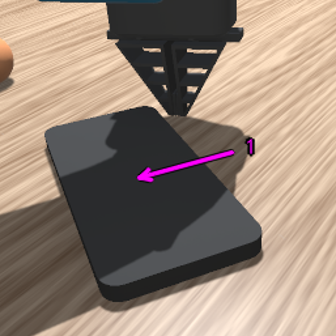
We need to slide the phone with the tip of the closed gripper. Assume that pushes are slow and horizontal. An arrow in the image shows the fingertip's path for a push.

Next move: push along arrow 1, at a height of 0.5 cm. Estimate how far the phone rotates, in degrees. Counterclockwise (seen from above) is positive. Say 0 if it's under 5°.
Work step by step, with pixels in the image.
The push goes from [232, 152] to [139, 177].
In the image, it goes mostly left.
The center of mass is at [134, 179].
The push's line passes through the center of mass.
Pushing left, through the center of mass, slides it with almost no turn.
Answer: 0
